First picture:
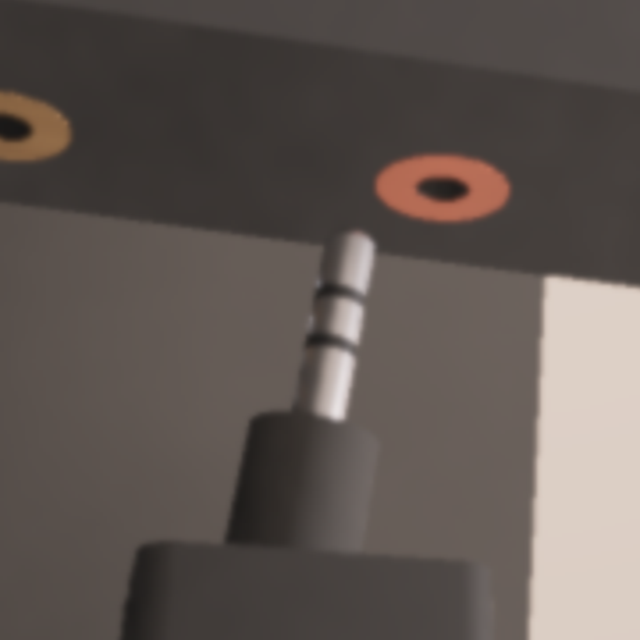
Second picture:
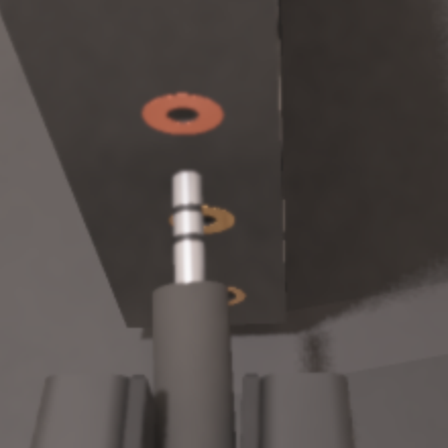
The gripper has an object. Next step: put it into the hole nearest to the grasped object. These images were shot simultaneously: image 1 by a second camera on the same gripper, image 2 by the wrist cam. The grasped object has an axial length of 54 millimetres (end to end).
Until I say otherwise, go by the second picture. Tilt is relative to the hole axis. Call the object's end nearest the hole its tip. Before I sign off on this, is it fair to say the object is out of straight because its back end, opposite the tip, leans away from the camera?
Yes
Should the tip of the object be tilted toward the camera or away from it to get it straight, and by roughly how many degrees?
Away from the camera, 5°
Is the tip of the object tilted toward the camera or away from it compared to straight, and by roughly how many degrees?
Toward the camera, 5°
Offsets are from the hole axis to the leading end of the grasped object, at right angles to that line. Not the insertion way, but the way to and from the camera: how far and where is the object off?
6.3 mm too far from the camera
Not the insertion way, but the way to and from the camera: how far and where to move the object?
6.3 mm closer to the camera
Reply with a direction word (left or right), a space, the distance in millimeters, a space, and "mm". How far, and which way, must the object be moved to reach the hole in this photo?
left 0.7 mm
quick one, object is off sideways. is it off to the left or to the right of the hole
to the right
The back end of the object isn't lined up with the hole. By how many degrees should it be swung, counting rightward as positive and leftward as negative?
-4°
